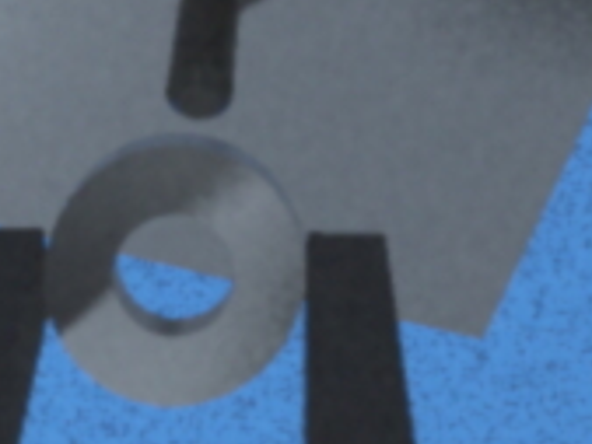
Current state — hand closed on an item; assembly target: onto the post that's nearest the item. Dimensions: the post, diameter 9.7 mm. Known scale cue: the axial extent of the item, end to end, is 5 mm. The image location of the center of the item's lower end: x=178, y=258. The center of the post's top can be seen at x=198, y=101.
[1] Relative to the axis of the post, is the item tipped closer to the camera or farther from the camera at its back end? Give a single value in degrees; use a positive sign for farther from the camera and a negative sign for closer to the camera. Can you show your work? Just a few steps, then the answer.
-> Leading end at x=178, y=258
10 mm back along its center line: x=169, y=295
If it were straight, that would be at x=170, y=326
The difference has a component of 25.5 px closer to the camera
At about 7.05 px/mm, that's 25.5 / 7.05 = 3.6 mm
Its back end leans asin(3.6 / 10) = 21° that way, so its leading end points farther from the camera
Answer: -21
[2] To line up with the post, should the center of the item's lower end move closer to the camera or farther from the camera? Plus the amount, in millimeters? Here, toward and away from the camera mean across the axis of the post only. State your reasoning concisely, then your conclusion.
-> Leading end at x=178, y=258, post at x=198, y=101
Gap along the axis ≈ 32.8 mm
Pushed straight on, it lands at x=198, y=83
Its miss has a component of 17.8 px closer to the camera
Scale that way ≈ 5.94 px/mm
Offset = 17.8 / 5.94 = 3.0 mm
Answer: farther, 3.0 mm
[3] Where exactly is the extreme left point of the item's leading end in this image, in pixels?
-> x=51, y=245
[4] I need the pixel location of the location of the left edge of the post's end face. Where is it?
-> x=178, y=99
